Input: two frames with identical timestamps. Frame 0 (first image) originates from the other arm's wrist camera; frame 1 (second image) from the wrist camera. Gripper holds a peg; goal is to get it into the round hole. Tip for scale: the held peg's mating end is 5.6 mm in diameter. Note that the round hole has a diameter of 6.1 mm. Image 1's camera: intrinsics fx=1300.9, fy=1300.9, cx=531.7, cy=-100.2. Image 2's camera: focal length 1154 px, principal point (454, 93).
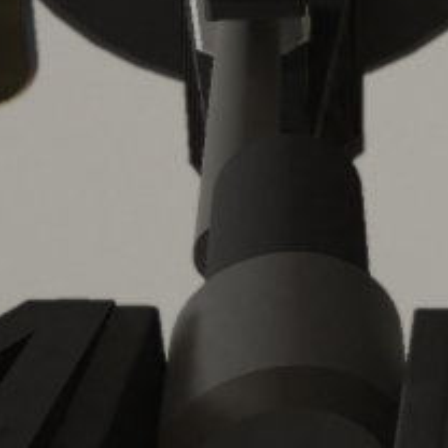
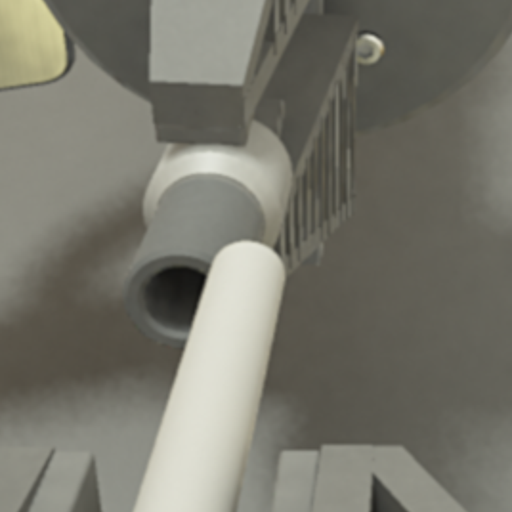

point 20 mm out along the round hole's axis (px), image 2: (119, 479)
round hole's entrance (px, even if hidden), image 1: (288, 192)
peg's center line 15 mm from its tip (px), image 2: (215, 397)
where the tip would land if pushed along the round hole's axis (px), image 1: (234, 269)
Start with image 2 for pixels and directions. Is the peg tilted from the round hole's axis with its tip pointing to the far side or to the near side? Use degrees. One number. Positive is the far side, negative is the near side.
0
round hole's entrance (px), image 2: (181, 302)
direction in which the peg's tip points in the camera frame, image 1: [0.17, 0.37, -0.91]
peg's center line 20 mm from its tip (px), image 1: (245, 99)
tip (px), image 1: (235, 254)
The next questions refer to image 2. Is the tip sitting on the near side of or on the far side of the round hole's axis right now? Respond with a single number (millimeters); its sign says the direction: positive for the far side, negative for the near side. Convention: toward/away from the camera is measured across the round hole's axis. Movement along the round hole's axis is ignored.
-5.2
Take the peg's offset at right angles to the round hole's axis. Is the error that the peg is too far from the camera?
No
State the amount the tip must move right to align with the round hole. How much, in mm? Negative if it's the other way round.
-4.2
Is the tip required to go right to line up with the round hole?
no
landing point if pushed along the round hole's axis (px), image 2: (251, 263)
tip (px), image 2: (248, 273)
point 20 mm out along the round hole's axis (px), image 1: (289, 43)
